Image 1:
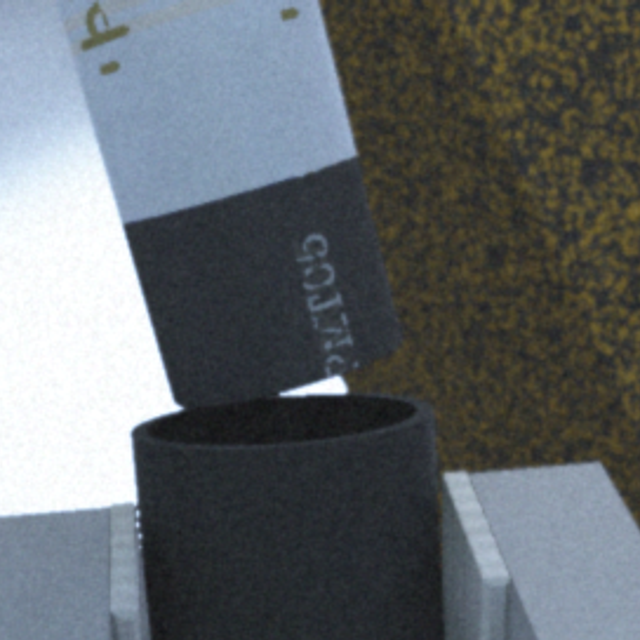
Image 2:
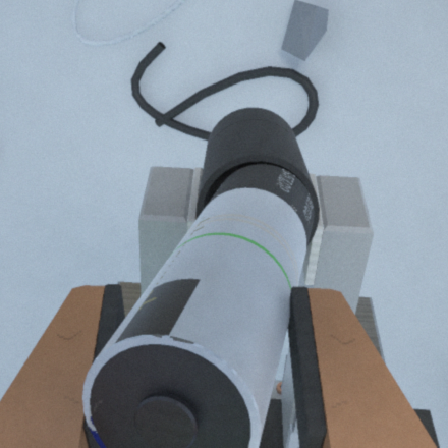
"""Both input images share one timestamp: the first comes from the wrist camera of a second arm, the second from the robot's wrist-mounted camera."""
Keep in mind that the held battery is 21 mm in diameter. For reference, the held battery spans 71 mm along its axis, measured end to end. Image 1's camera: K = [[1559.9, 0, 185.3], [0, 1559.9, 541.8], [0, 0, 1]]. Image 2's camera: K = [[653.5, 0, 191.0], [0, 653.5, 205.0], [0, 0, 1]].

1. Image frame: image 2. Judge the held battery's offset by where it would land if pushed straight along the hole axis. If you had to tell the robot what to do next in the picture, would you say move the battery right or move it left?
I'd say move it left.
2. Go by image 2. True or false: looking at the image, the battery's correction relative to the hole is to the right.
False
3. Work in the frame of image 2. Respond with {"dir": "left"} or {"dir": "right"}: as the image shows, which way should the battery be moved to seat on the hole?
{"dir": "left"}
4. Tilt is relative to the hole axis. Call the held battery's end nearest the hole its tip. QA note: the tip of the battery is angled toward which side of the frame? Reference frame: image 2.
Right
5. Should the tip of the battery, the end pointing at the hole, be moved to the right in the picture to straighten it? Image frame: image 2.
No
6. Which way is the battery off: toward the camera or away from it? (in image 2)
Toward the camera, 2 mm.
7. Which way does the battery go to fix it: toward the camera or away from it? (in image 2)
Away from the camera, 2 mm.
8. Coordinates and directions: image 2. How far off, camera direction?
2 mm too close to the camera.
